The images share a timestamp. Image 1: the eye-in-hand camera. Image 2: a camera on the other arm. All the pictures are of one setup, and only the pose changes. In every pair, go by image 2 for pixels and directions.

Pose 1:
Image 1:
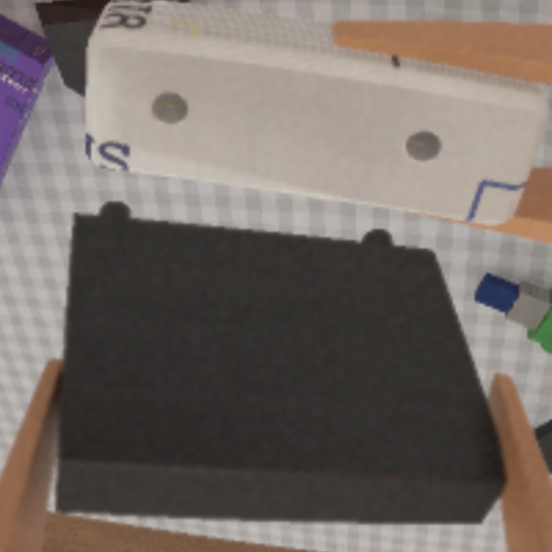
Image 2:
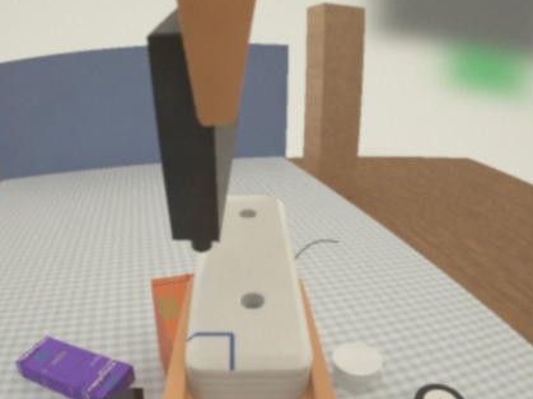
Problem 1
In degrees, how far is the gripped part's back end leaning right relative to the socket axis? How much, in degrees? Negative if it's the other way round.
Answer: -1

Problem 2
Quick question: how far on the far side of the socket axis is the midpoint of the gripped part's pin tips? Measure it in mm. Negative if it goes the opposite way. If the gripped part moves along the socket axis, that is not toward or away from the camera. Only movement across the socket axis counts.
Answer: 6.1

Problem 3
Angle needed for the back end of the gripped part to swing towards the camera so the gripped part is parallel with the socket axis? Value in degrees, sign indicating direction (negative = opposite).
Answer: -9

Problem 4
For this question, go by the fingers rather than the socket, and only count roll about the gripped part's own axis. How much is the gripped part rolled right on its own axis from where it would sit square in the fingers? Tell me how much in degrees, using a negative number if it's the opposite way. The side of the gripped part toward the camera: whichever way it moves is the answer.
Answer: -11

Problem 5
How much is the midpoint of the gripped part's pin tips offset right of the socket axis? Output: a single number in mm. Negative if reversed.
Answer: -10.7

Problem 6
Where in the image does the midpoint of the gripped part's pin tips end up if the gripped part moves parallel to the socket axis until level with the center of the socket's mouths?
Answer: (214, 238)

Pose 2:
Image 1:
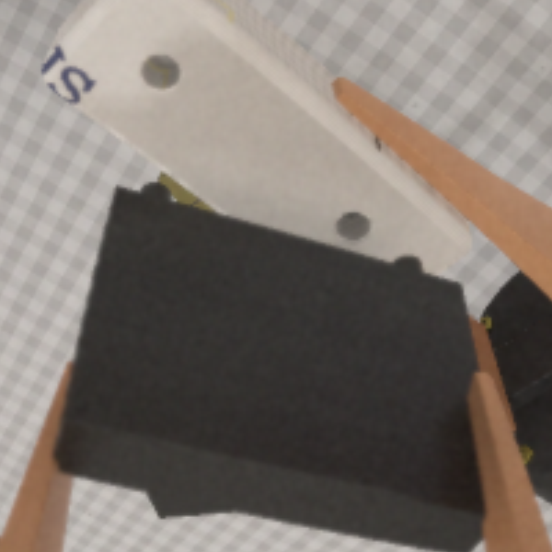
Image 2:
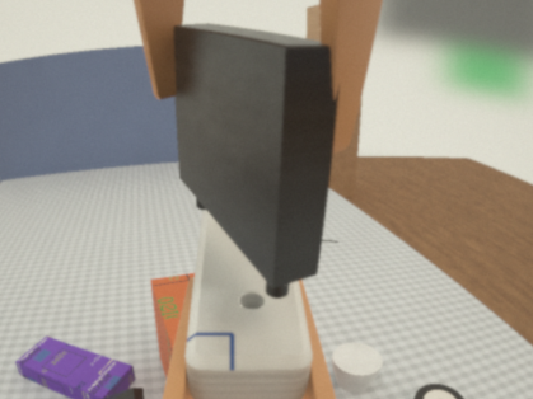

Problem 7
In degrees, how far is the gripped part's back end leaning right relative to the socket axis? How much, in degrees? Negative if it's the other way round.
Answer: 0

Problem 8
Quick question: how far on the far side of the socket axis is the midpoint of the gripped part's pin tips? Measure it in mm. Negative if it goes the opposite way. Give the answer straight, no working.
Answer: -9.5

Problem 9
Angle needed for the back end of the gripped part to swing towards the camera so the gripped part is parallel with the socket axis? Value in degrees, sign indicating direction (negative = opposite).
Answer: 0

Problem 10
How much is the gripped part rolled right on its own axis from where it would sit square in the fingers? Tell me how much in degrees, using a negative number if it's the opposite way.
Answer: -17

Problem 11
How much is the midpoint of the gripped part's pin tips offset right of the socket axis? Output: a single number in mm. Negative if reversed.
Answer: -4.0

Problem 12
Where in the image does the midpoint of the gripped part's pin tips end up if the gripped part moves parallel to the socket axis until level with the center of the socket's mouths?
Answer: (235, 268)

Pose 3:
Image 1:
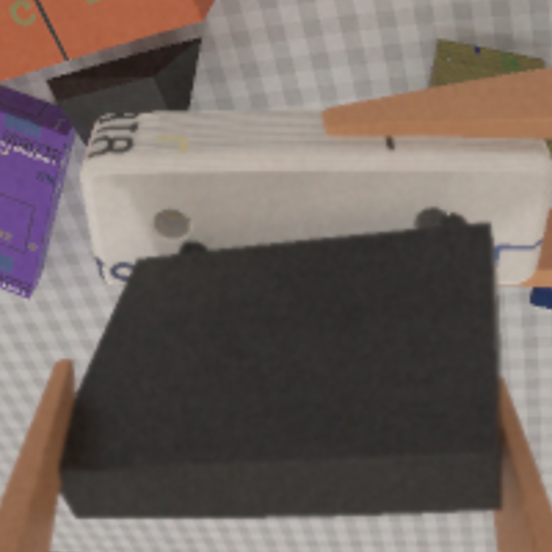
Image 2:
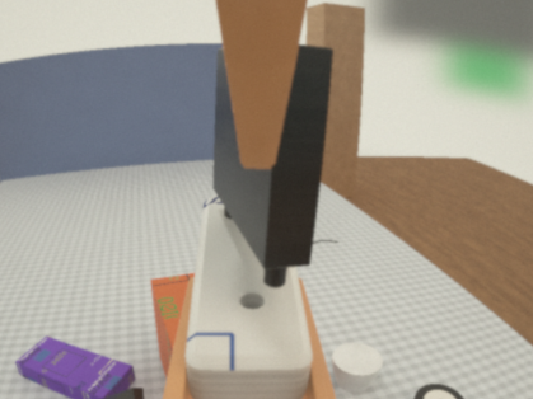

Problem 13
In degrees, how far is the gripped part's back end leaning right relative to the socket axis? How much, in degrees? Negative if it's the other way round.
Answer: 2

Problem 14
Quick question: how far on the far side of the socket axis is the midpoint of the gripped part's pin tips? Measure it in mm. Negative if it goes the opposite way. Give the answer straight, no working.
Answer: -2.8

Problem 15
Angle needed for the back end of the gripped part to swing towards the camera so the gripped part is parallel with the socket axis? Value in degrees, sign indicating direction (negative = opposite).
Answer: 9

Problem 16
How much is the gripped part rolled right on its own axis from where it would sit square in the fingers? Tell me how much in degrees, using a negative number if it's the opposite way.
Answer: 16

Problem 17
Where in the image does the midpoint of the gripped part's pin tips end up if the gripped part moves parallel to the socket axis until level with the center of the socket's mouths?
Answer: (249, 255)

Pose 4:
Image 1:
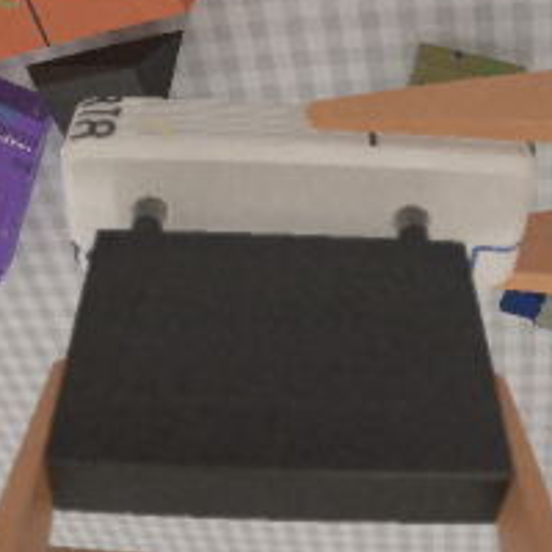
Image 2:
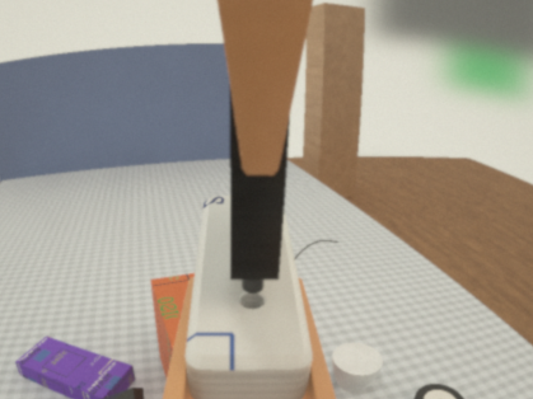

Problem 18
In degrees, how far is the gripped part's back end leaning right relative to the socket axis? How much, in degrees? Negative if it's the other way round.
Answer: 0

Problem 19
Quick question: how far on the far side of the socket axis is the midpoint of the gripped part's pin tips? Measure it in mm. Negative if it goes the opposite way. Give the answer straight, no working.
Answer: 0.1

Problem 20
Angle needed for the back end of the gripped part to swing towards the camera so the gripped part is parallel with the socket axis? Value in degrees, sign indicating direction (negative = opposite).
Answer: 0

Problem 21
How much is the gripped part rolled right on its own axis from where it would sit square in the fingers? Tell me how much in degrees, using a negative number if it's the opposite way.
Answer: 0

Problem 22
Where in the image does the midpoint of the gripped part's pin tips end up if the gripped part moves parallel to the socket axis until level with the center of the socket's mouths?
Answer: (249, 249)
